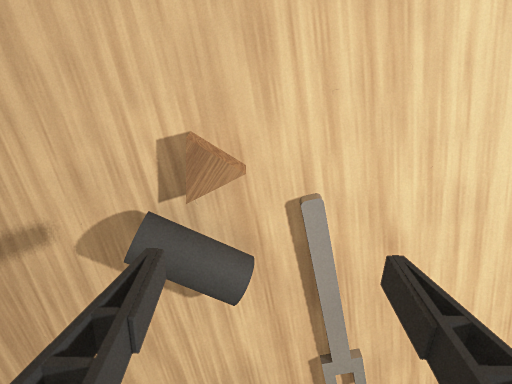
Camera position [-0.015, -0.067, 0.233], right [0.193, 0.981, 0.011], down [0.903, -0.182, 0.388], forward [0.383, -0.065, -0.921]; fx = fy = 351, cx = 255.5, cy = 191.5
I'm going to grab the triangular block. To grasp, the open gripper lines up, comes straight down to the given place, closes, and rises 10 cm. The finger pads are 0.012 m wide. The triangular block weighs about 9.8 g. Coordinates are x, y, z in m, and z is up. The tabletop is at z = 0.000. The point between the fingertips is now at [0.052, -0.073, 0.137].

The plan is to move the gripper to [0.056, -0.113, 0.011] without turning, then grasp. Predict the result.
It's held firmly, and lifts cleanly.
